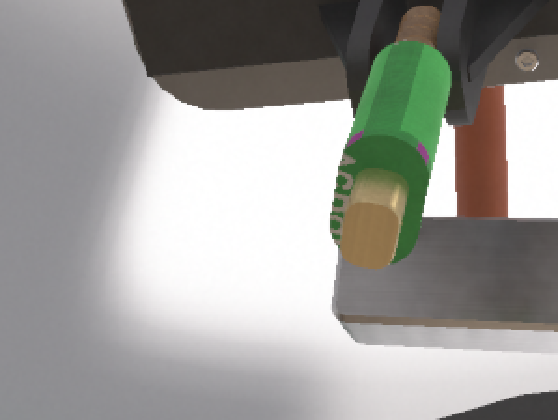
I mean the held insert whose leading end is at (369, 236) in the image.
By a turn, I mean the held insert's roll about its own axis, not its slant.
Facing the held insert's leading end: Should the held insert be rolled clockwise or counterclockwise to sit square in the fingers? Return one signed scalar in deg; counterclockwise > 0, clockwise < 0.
+19
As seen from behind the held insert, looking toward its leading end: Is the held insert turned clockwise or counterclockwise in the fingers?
counterclockwise
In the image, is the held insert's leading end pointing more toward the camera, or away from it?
toward
